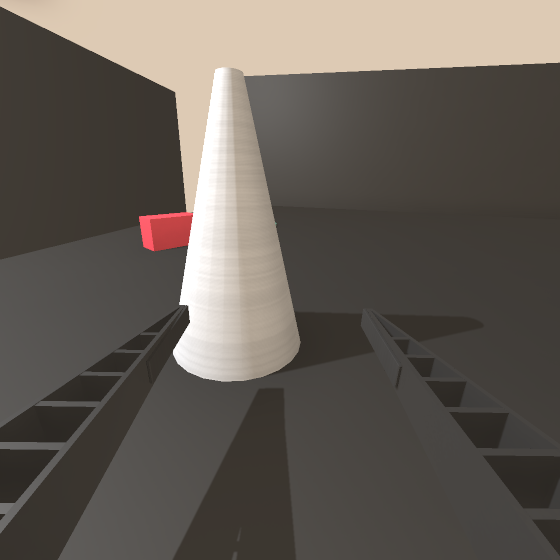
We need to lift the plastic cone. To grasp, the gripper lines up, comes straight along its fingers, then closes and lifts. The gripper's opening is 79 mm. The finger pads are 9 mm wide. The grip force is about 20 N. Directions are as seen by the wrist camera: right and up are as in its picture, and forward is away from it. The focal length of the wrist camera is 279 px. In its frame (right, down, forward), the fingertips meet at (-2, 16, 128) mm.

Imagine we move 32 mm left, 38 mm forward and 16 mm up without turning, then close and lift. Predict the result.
It's held firmly, and lifts cleanly.

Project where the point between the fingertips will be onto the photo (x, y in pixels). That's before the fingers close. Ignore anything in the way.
(223, 279)

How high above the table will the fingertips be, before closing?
45 mm

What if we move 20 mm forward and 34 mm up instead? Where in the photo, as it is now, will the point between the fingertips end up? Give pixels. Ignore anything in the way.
(276, 246)

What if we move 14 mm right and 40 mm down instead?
(307, 403)

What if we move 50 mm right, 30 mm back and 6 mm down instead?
(416, 344)

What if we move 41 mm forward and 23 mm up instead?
(276, 268)
